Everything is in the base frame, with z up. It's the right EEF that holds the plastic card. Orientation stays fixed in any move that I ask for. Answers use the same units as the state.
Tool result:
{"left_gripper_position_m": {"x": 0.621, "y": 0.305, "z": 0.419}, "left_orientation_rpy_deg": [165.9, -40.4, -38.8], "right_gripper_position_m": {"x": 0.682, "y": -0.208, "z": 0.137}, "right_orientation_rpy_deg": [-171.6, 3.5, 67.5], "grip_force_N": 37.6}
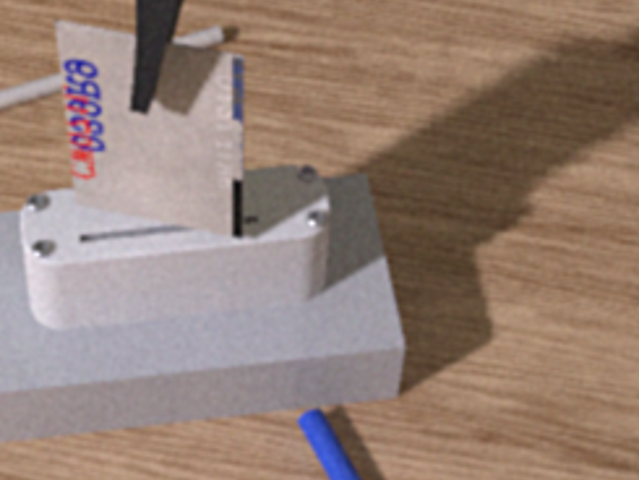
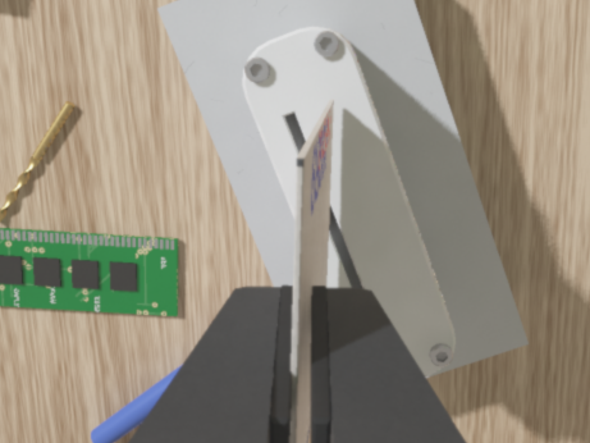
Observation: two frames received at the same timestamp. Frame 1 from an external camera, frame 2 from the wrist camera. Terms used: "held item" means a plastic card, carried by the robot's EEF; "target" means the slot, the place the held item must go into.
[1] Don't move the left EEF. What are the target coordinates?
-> {"x": 0.621, "y": 0.305, "z": 0.419}
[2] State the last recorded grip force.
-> 37.6 N
